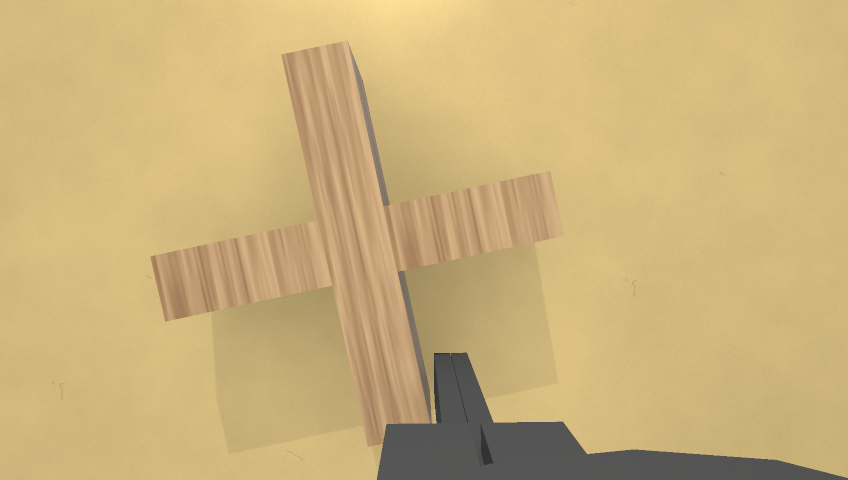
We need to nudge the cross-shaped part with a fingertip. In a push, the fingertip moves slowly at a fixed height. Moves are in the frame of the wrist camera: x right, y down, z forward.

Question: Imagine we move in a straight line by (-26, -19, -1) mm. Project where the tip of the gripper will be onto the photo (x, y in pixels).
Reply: (374, 319)

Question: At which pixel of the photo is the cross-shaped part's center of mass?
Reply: (365, 244)

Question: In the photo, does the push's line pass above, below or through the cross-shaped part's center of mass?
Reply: Below it

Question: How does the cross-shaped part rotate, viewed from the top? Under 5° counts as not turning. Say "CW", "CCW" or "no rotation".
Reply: CW
